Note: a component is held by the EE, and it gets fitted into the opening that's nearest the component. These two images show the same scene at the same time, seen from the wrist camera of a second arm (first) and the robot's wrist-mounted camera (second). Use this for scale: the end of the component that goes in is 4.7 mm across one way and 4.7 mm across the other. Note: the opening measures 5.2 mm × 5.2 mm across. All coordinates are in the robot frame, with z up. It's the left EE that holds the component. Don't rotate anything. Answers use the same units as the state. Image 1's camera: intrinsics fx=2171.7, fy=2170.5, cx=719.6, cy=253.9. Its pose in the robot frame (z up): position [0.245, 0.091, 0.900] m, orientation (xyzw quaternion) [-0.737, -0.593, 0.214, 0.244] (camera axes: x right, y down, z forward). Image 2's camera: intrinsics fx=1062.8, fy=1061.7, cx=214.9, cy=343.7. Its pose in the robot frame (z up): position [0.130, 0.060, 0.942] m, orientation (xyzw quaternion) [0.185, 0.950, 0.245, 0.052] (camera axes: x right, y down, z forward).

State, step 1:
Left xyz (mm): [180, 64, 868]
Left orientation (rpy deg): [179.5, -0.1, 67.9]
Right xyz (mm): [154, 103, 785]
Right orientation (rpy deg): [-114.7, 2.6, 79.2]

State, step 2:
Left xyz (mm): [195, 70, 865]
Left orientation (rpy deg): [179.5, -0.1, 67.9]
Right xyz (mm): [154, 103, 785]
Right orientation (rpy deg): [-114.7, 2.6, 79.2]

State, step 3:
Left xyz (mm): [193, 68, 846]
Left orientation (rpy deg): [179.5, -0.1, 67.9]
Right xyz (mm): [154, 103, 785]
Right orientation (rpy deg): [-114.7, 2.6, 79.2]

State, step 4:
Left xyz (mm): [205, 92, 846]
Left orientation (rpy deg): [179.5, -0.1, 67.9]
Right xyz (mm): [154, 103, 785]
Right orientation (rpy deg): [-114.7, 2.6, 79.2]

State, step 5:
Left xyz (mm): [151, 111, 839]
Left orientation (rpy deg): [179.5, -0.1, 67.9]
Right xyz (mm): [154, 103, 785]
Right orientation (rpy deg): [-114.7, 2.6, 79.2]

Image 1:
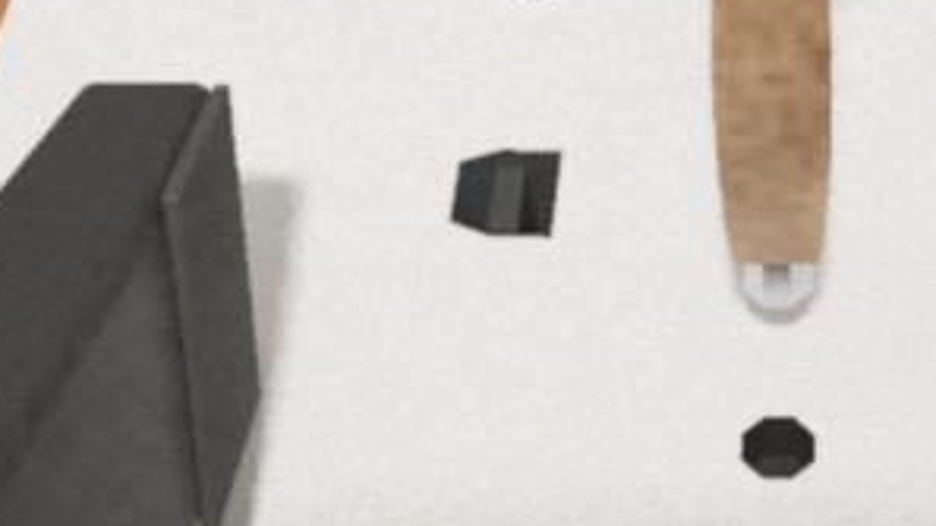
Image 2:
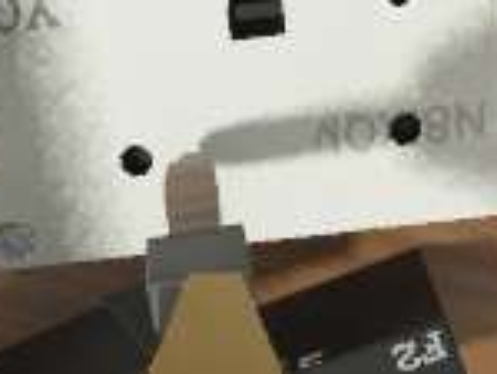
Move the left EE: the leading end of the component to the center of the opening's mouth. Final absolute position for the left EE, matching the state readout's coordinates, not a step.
[160, 109, 832]
